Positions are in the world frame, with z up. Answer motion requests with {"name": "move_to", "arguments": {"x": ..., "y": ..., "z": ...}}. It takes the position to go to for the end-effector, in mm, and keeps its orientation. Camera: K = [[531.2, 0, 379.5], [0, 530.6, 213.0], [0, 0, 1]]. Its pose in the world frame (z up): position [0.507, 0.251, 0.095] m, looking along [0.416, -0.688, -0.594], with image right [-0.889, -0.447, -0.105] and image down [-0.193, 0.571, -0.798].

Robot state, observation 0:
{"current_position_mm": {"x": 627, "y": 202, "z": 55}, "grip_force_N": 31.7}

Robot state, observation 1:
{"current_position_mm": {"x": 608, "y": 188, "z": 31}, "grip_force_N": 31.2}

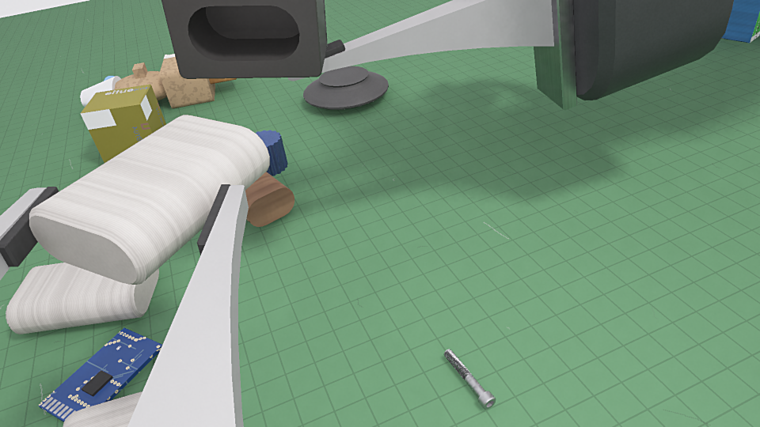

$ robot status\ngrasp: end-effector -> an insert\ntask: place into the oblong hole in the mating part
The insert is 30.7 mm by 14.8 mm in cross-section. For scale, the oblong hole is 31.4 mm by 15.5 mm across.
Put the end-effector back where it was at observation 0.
{"name": "move_to", "arguments": {"x": 627, "y": 202, "z": 55}}

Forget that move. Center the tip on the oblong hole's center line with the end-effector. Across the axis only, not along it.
{"name": "move_to", "arguments": {"x": 603, "y": 185, "z": 51}}

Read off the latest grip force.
31.2 N
